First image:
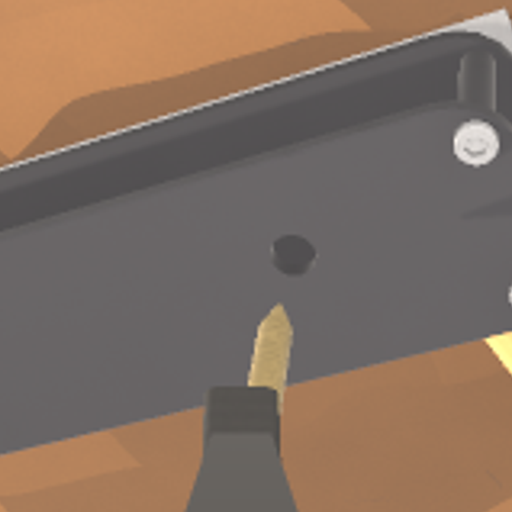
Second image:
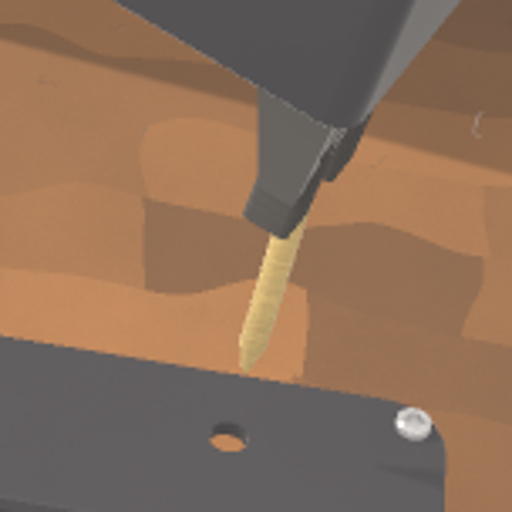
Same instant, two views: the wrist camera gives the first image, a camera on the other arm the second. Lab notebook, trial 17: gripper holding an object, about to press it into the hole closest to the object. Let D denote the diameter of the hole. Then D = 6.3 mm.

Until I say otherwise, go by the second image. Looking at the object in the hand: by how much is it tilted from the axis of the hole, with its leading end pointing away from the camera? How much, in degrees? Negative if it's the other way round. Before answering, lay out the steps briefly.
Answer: If it were straight, the object would be seen about 45° from end-on
It's seen about 47° from end-on
Its tail end leans 47 - 45 = 2° away from the camera, so its leading end points toward the camera
Final answer: -2
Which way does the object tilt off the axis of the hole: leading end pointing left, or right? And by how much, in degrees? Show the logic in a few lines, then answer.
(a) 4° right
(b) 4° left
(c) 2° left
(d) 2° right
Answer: Leading end at (244, 373)
20 mm back along its center line: (274, 275)
If it were straight, that would be at (264, 276)
The difference has a component of 9.7 px right
At about 6.98 px/mm, that's 9.7 / 6.98 = 1.4 mm
Its tail end leans asin(1.4 / 20) = 4° that way, so its leading end points left
Final answer: b
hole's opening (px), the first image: (293, 255)
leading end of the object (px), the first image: (279, 305)
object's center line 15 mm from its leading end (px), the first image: (268, 371)
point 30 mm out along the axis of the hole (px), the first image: (258, 388)
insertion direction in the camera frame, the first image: [0.16, -0.43, 0.89]
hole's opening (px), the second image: (228, 437)
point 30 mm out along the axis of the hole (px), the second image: (257, 296)
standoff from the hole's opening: 13.6 mm
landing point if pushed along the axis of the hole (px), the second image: (231, 434)
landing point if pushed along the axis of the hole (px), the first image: (293, 250)
